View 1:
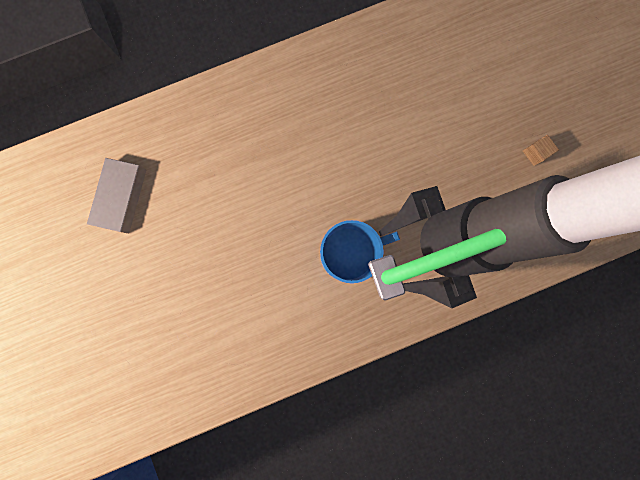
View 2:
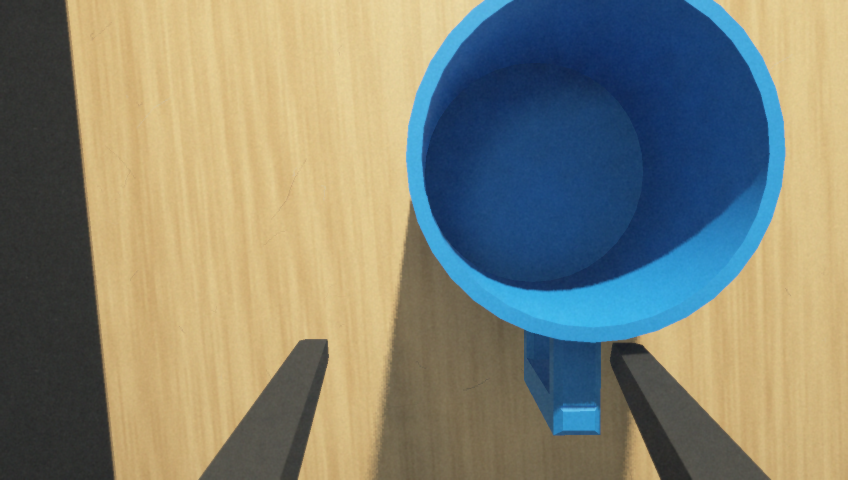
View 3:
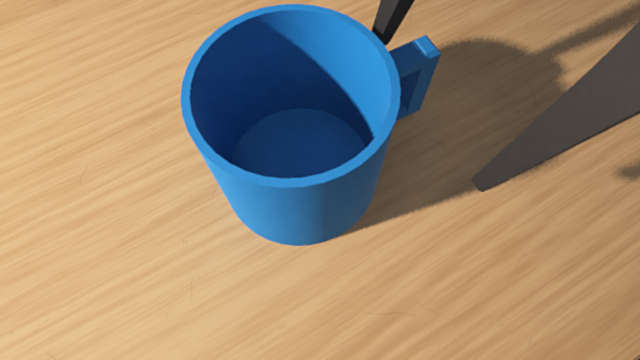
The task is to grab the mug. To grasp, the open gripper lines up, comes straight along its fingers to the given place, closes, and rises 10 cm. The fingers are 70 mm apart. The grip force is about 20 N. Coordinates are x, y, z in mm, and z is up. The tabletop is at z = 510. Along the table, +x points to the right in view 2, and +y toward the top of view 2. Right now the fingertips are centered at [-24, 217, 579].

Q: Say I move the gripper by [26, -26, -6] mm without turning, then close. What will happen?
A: The fingers miss it, and close on air.

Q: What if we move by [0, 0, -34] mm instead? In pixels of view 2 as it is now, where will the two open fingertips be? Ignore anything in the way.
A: [348, 319] and [575, 322]

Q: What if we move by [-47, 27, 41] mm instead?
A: [13, 253] and [416, 258]

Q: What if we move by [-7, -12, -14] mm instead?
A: [313, 379] and [569, 382]

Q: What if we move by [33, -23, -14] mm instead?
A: [457, 419] and [713, 422]
